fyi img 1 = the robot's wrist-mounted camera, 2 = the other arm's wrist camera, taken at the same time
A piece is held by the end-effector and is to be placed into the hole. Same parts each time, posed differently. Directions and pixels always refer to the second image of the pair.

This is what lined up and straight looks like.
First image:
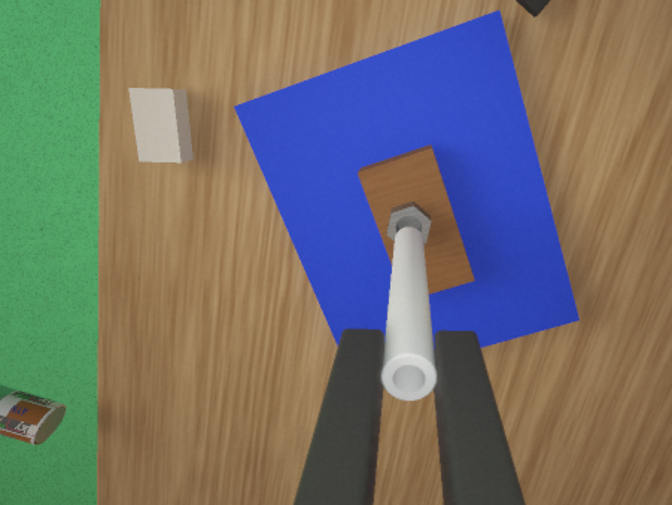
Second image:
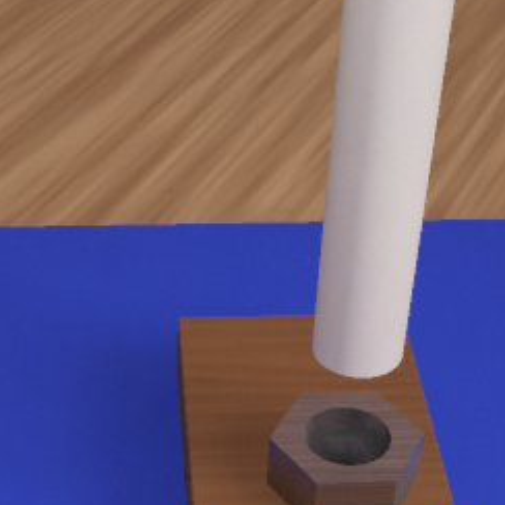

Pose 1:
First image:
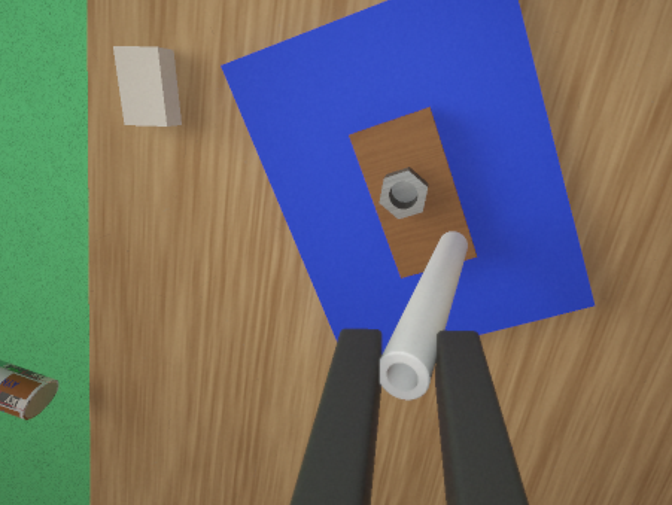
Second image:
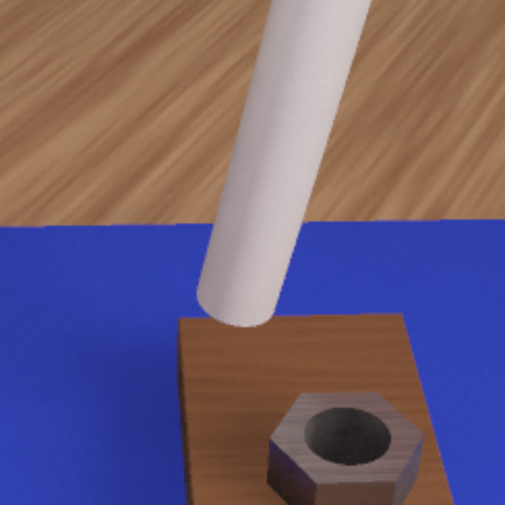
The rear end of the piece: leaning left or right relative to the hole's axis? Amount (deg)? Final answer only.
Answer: 11° right
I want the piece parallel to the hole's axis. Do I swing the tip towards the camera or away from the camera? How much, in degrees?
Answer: 3° towards
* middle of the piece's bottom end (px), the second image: [235, 299]
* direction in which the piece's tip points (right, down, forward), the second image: [-0.21, 0.67, 0.72]
